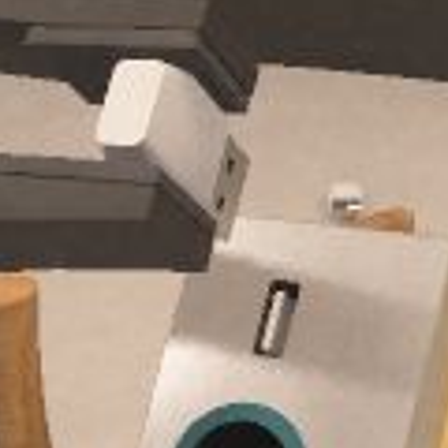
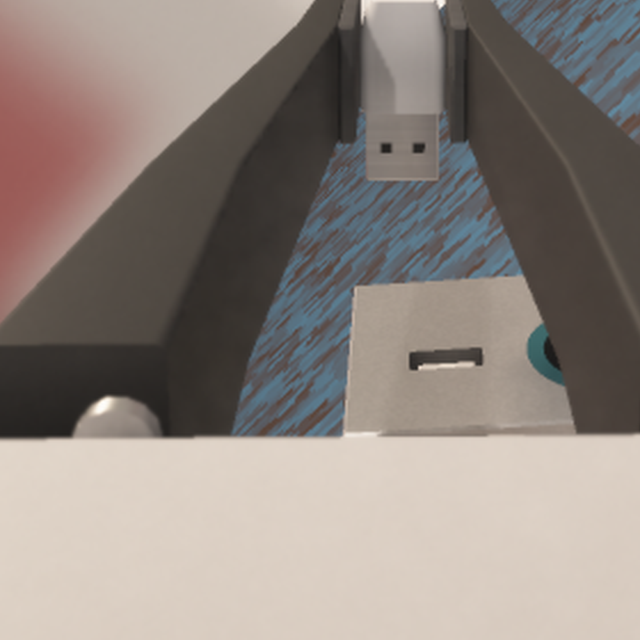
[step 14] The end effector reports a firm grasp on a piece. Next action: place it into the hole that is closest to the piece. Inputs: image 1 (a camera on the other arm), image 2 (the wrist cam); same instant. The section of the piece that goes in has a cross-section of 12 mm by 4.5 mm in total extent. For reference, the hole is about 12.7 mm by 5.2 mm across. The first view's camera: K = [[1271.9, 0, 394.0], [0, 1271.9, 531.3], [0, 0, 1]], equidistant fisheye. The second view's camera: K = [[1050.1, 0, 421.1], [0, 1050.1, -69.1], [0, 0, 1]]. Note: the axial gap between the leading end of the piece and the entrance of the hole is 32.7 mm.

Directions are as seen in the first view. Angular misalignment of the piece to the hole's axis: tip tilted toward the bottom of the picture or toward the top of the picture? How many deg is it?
4 deg up
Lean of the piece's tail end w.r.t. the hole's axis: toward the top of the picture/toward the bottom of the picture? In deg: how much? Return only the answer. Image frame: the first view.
4 deg down
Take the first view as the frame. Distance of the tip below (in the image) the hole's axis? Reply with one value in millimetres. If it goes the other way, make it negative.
-4.6
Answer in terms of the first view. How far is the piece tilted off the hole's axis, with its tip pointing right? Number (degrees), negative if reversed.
-1
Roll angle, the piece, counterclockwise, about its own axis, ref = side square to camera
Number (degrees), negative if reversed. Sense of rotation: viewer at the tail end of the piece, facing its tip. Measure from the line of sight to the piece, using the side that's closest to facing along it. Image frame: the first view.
36
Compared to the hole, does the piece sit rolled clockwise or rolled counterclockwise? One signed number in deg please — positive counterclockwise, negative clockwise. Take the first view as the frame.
0
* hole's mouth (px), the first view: (276, 318)
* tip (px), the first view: (225, 198)
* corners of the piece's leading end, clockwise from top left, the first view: (220, 156), (251, 159), (229, 242), (198, 239)
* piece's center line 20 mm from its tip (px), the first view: (166, 138)
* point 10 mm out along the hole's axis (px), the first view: (254, 295)
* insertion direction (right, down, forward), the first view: [0.25, 0.19, 0.95]
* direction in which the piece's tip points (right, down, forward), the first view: [0.23, 0.12, 0.97]
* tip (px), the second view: (402, 175)
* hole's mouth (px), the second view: (446, 358)
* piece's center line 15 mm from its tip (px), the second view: (402, 89)
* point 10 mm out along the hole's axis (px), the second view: (442, 305)
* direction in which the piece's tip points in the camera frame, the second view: [-0.01, 0.98, 0.17]
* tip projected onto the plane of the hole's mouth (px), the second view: (414, 350)
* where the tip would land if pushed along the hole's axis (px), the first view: (302, 288)
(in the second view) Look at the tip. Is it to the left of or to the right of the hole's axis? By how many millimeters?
5.4 mm left
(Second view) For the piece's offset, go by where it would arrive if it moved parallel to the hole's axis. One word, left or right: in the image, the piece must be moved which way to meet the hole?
right
